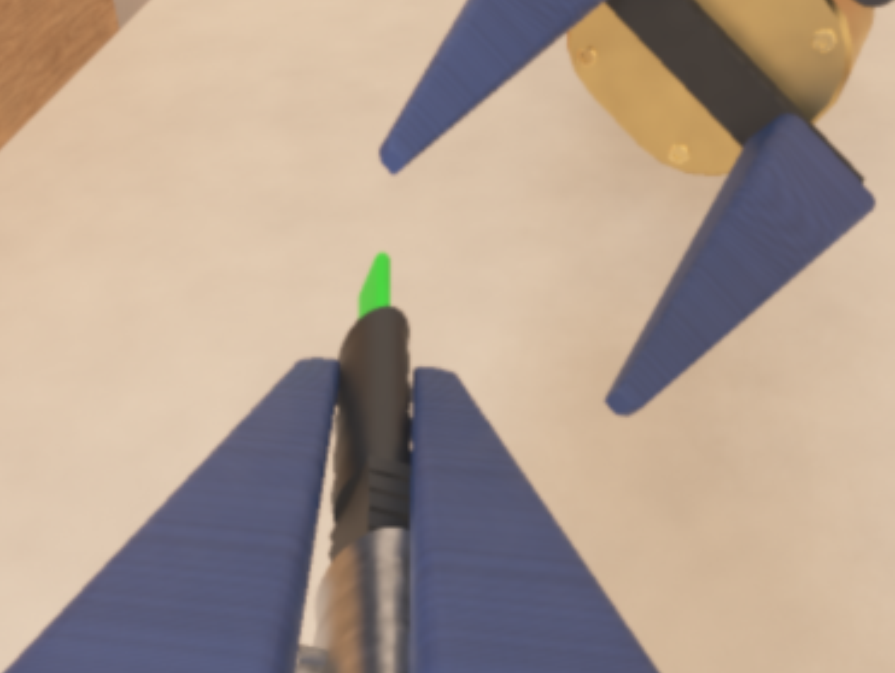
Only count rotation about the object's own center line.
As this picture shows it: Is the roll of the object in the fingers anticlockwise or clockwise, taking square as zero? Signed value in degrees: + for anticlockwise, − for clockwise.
-16
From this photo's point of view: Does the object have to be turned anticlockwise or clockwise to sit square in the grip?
Anticlockwise
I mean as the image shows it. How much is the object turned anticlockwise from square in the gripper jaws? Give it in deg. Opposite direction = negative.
-16
